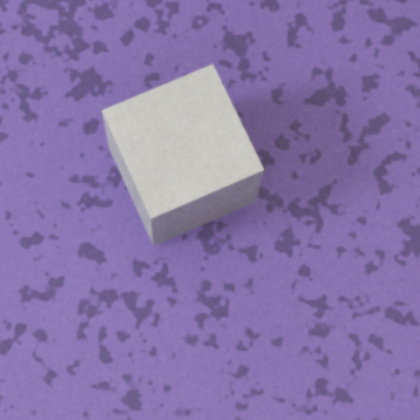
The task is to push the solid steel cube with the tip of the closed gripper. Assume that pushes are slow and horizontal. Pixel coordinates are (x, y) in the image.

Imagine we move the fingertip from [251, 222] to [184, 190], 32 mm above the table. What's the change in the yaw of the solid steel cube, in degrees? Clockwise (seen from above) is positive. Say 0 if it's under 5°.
21
